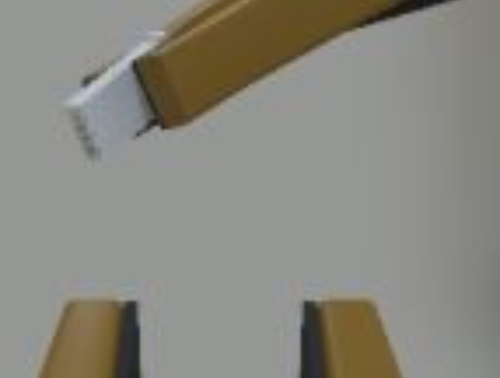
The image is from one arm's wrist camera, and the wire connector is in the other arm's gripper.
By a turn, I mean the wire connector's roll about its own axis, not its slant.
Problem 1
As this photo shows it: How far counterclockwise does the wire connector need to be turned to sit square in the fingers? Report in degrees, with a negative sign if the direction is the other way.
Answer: 12
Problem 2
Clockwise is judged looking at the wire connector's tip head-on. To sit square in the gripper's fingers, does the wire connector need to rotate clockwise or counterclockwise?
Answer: Counterclockwise
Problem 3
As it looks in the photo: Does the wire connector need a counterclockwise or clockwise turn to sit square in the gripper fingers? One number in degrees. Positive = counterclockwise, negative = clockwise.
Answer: 12
